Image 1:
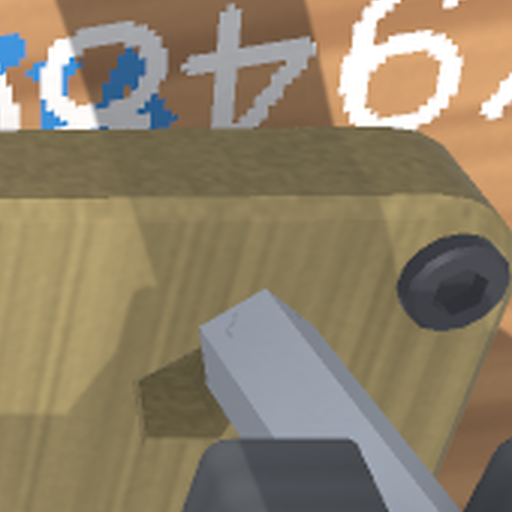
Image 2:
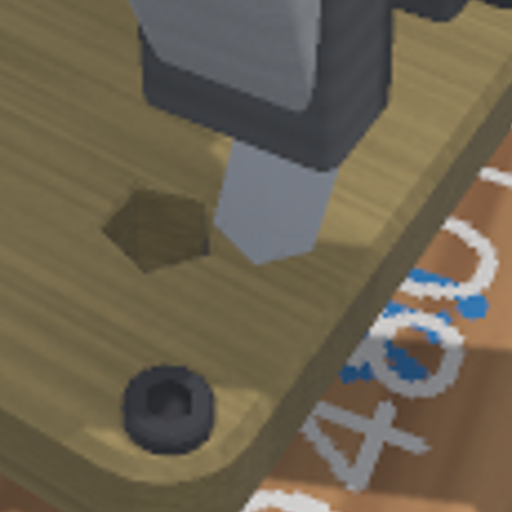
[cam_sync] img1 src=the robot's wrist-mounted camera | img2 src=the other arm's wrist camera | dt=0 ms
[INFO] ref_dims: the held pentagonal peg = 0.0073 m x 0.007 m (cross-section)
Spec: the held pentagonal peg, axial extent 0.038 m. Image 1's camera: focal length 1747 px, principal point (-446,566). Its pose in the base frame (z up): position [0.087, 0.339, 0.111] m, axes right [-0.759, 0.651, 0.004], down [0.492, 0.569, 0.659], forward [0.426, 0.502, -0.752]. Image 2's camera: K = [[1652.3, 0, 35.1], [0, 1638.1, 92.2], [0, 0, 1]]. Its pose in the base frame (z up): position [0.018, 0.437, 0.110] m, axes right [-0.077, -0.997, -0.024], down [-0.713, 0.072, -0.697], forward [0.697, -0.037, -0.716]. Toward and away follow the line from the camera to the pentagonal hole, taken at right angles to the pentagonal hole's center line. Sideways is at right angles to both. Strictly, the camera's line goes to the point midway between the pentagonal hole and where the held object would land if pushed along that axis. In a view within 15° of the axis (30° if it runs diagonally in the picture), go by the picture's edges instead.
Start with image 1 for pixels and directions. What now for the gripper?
Tilt the held pentagonal peg's back end 4° to the left and 5° away from the viewer, pivoting on its leading end. Shift the held pentagonal peg 5 mm to the left and 7 mm away from the viewer. Then slide it straight in.

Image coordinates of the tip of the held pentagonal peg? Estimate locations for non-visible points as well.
(250,340)

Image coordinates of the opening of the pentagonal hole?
(196,400)

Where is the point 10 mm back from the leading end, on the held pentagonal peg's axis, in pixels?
(307,419)

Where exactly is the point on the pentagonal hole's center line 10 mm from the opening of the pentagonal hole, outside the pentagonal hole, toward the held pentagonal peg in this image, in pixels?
(239,488)

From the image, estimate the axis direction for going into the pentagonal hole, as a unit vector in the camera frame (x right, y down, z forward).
[0.00, -0.66, 0.75]

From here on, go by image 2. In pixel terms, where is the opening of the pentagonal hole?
(160,224)

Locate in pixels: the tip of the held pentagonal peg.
(265,226)

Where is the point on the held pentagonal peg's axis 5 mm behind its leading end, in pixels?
(277,185)

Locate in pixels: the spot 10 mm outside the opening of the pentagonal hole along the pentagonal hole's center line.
(164,137)

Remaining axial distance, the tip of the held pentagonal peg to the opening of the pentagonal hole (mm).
6 mm

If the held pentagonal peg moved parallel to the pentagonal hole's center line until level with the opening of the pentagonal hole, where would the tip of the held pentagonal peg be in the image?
(259,274)

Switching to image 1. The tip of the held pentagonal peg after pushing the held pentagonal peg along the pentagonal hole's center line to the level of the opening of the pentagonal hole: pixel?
(225,293)
